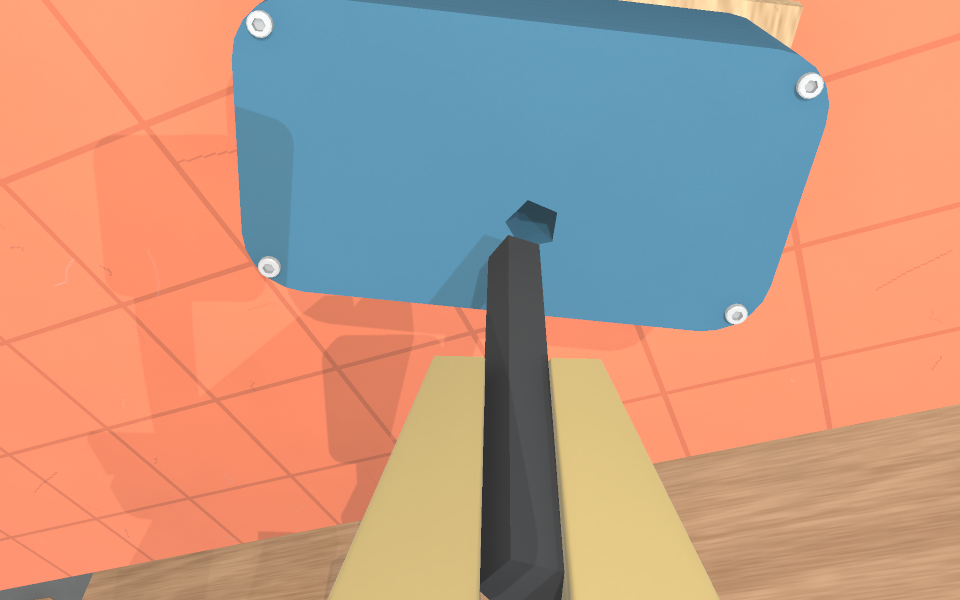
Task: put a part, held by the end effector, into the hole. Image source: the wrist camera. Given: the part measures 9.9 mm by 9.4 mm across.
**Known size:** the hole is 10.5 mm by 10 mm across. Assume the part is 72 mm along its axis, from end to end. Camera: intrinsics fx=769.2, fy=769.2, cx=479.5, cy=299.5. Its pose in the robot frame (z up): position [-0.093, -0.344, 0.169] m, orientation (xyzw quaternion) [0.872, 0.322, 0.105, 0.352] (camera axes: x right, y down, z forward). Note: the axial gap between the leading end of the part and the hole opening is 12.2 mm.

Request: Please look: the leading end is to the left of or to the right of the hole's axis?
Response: left
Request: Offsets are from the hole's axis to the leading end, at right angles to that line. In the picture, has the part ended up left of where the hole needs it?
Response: Yes
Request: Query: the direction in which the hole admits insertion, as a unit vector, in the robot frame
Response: [0.12, -0.18, -0.98]
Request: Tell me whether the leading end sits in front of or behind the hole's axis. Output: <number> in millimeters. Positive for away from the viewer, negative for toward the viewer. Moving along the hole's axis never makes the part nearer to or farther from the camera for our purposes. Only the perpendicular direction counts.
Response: +1
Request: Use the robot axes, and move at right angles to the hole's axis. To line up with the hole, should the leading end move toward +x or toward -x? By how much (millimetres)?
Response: +x, 2 mm
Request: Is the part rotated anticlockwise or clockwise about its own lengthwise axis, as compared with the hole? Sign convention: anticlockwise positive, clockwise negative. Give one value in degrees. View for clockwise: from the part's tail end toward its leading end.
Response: +5
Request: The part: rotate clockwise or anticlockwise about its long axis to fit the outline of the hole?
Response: clockwise
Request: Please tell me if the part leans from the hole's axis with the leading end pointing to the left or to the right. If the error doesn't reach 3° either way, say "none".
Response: none
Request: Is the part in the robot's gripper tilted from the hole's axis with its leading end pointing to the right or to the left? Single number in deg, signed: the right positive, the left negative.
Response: +1
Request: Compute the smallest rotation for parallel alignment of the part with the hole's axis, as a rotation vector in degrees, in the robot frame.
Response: [-2, -1, 0]
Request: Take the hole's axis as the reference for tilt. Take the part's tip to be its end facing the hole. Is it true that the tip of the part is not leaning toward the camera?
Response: No
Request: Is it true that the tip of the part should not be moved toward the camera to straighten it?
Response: Yes
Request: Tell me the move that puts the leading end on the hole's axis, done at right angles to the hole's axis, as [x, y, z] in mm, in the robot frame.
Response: [1.9, 3.2, -0.4]
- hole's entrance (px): [532, 224]
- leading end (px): [516, 258]
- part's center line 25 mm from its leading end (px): [517, 336]
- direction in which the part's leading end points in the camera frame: [0.03, -0.54, 0.84]
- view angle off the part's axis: 30°
